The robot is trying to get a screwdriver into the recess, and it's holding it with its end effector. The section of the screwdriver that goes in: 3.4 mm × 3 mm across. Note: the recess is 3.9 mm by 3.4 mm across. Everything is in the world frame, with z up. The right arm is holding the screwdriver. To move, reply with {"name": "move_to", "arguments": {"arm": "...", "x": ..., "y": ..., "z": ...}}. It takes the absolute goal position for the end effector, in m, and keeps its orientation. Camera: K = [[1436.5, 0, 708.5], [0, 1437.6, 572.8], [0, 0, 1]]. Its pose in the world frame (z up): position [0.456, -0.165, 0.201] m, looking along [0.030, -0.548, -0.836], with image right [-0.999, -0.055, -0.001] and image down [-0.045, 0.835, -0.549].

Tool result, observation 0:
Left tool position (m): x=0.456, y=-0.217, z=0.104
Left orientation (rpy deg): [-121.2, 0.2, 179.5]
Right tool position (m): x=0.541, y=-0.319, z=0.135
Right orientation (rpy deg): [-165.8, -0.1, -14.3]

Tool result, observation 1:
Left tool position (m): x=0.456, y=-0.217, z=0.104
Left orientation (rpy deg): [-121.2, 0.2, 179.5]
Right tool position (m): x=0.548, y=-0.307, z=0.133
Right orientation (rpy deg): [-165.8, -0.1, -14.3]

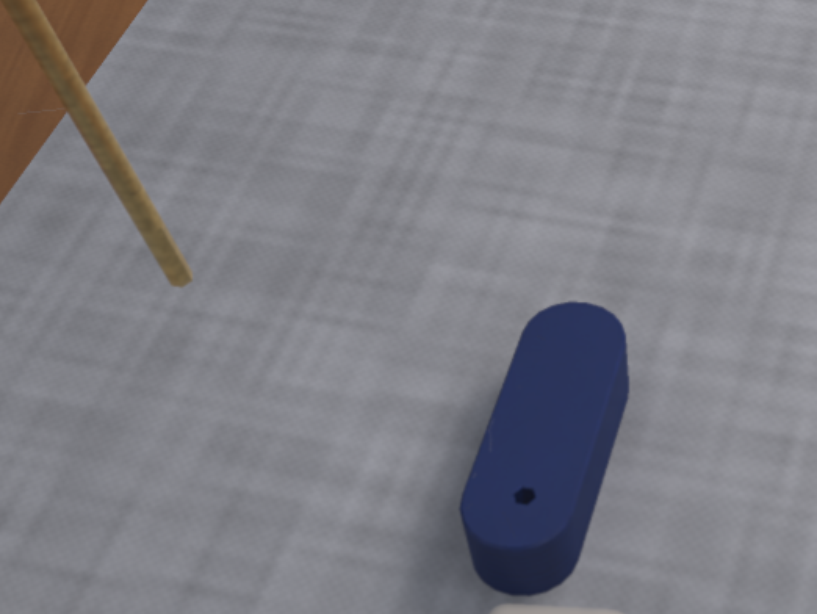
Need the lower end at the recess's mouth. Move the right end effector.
{"name": "move_to", "arguments": {"arm": "right", "x": 0.507, "y": -0.312, "z": 0.079}}

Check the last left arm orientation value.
[-121.2, 0.2, 179.5]

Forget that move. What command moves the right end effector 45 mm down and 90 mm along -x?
{"name": "move_to", "arguments": {"arm": "right", "x": 0.458, "y": -0.307, "z": 0.088}}
